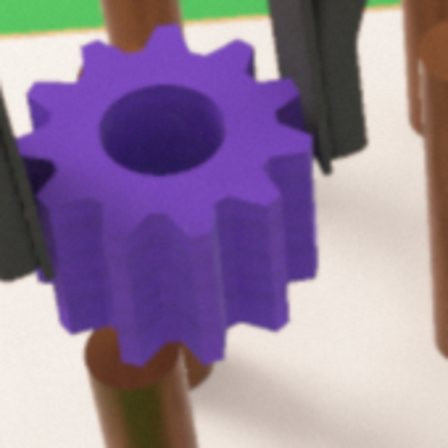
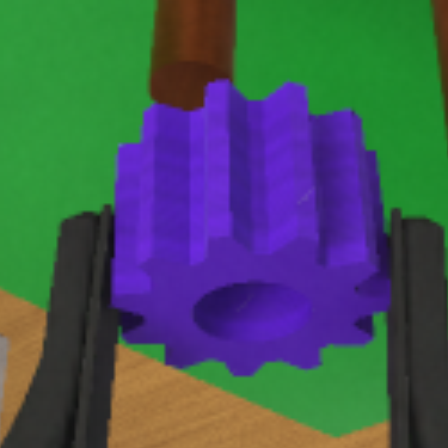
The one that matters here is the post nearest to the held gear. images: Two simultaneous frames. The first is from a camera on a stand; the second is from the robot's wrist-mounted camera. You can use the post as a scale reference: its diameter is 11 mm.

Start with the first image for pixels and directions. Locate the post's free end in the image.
(131, 350)
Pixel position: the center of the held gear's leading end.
(178, 258)
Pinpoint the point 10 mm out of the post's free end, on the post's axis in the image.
(120, 296)
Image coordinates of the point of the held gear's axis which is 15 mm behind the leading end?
(166, 164)
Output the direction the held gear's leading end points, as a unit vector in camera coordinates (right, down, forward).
[-0.06, 0.60, 0.80]
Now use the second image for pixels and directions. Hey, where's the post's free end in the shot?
(191, 89)
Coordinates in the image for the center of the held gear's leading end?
(246, 165)
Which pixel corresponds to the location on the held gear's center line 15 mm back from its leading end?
(250, 272)
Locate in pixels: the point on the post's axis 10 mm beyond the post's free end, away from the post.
(187, 153)
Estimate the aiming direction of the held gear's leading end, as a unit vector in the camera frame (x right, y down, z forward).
[-0.06, -0.80, 0.60]
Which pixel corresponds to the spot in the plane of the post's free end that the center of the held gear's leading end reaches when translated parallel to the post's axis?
(248, 86)
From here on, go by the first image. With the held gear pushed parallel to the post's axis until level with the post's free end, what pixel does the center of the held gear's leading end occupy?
(190, 325)
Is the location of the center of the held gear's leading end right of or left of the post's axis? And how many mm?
7 mm right
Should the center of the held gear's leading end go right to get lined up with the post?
no
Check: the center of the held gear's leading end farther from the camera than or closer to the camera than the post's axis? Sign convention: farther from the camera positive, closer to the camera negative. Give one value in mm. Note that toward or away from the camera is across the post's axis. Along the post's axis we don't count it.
2
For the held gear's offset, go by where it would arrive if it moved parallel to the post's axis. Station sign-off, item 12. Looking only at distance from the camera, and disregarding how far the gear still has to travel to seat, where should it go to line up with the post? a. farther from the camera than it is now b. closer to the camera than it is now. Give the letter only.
b
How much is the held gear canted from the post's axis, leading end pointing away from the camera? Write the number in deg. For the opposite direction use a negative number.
-2.2
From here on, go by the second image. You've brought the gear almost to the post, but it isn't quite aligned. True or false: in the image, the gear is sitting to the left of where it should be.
False
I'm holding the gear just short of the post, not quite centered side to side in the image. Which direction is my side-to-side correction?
Leftward.
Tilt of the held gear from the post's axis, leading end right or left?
left
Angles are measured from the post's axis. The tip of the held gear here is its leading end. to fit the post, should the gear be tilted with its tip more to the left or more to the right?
right
